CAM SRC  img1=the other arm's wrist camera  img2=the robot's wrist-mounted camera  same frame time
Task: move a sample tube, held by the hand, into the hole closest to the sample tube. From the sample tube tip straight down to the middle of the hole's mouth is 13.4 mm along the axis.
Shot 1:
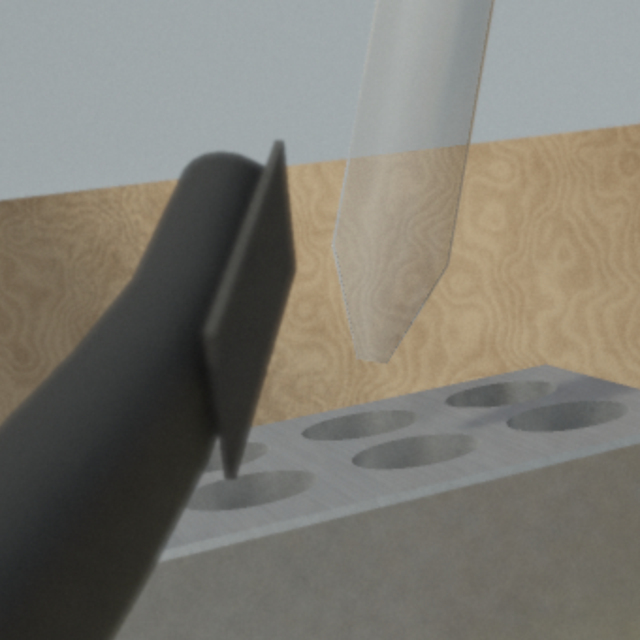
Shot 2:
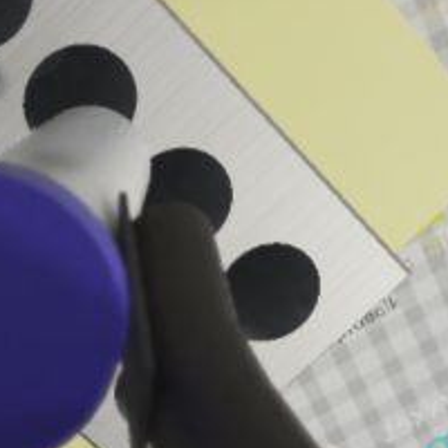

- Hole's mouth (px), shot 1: [416, 450]
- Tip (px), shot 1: [371, 361]
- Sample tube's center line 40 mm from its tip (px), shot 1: [419, 92]
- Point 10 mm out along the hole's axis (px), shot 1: [407, 382]
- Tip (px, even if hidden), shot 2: [97, 157]
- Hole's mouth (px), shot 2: [80, 101]
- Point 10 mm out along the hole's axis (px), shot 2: [93, 117]
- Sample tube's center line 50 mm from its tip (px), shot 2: [65, 197]
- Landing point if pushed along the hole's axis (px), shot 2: [79, 133]
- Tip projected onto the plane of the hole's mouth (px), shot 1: [384, 452]

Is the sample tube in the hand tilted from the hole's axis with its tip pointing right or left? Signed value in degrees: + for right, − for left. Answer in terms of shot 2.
17

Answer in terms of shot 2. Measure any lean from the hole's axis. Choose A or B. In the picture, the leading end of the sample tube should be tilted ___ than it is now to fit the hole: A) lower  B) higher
B

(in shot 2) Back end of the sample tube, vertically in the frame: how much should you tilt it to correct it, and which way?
12°, down

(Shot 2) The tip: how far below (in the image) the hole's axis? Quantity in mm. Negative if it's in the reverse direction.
5

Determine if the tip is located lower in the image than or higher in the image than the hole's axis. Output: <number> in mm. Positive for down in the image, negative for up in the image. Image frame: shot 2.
5
